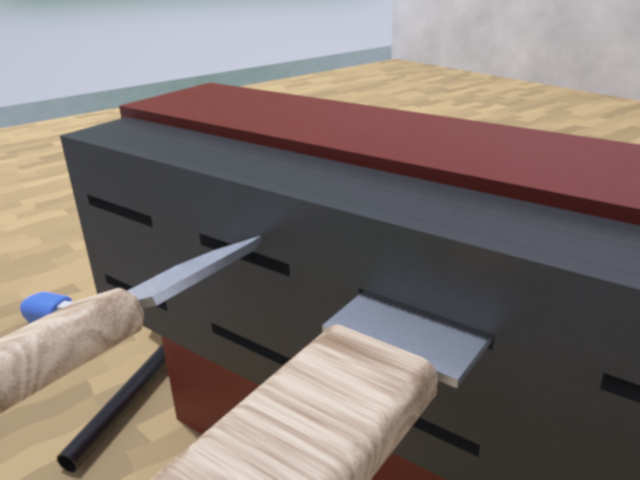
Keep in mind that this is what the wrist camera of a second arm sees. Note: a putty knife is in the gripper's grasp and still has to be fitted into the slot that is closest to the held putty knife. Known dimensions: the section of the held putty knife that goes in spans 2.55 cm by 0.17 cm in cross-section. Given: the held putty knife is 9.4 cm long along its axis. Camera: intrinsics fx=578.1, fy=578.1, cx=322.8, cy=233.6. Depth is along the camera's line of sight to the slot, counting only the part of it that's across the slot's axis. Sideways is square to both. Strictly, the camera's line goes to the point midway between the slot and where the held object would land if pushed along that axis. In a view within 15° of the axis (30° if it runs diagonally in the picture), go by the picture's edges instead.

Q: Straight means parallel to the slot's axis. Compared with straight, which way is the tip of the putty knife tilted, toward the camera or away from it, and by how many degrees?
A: Away from the camera, 2°
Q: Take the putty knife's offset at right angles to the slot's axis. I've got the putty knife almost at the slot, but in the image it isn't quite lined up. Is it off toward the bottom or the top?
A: top
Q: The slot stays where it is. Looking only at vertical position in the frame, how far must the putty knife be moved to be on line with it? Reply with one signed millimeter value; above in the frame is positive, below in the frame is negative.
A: -2.2 mm
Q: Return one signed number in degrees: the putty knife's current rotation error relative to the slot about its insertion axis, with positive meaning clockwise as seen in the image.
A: -27
